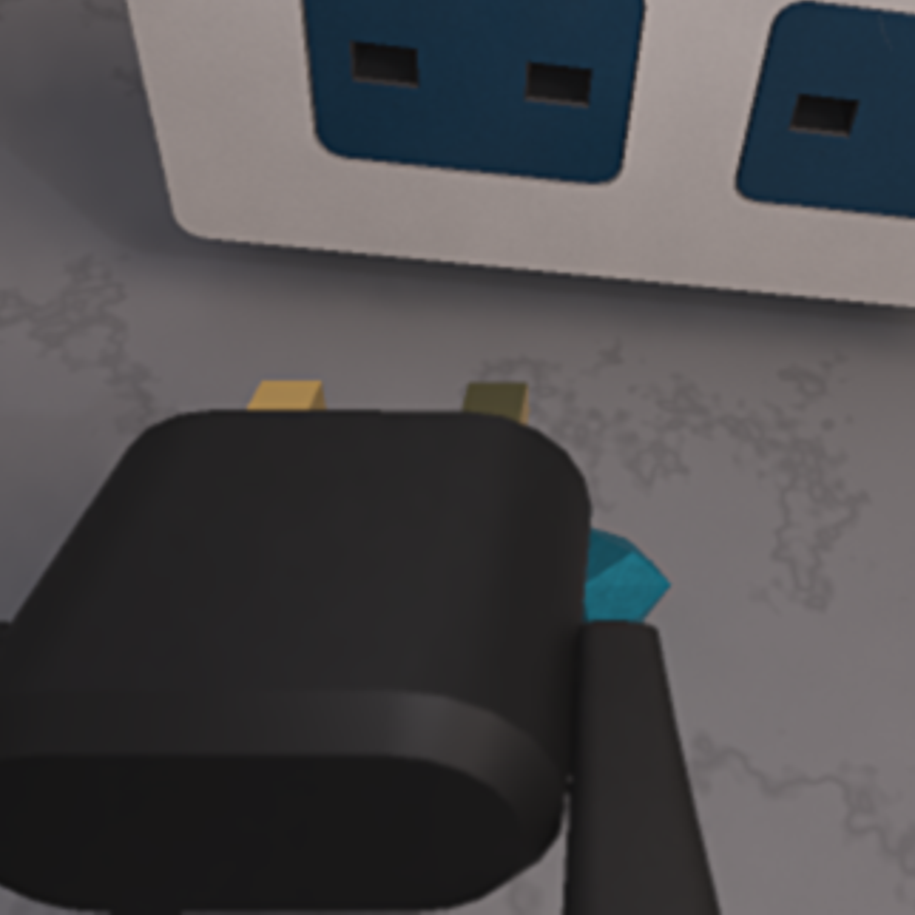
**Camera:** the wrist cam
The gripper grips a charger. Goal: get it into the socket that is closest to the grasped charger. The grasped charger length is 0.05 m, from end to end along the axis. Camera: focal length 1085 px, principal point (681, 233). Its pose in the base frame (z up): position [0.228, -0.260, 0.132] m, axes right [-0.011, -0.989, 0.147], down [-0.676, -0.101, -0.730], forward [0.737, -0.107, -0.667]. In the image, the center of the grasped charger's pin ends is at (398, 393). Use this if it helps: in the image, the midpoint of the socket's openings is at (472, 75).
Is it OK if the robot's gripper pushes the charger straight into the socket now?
No. Swing the charger's tail end 4 deg right and 13 deg to the far side, pivoting on its leading end. Turn it 7 deg clockwise, as seen from its tail end. Move the charger 14.0 mm to the near side. Then slide it straight in.
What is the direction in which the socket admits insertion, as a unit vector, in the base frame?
[1.00, 0.00, 0.00]
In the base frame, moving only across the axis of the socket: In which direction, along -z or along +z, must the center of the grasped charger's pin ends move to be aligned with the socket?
+z
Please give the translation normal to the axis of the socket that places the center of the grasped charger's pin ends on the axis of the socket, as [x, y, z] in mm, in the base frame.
[0.0, -2.3, 13.8]
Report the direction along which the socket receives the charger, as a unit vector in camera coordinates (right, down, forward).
[-0.01, -0.68, 0.74]
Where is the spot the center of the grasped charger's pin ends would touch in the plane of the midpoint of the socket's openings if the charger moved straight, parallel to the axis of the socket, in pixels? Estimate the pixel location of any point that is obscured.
(453, 156)
